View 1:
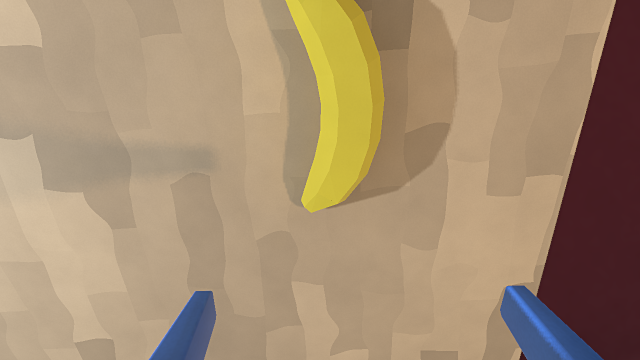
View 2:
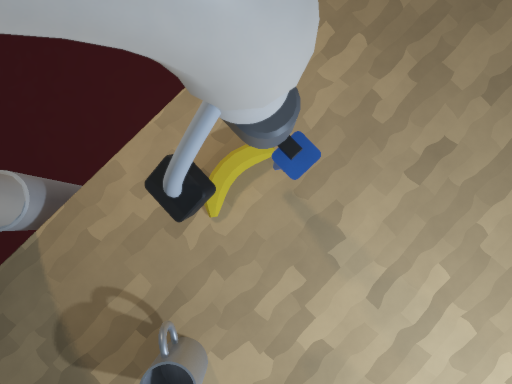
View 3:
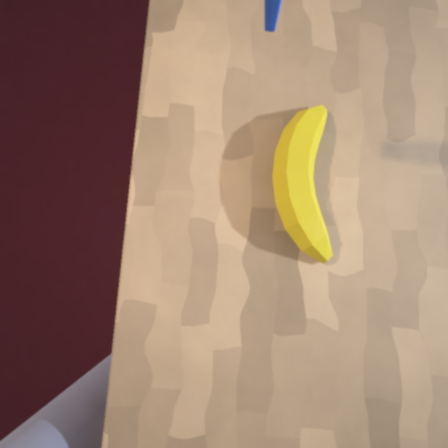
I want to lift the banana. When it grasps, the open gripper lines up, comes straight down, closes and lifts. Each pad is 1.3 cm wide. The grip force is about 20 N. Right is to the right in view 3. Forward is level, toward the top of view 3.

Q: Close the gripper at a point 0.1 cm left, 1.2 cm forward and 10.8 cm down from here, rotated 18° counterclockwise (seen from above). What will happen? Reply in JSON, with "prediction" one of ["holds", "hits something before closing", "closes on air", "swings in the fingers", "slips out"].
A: {"prediction": "slips out"}
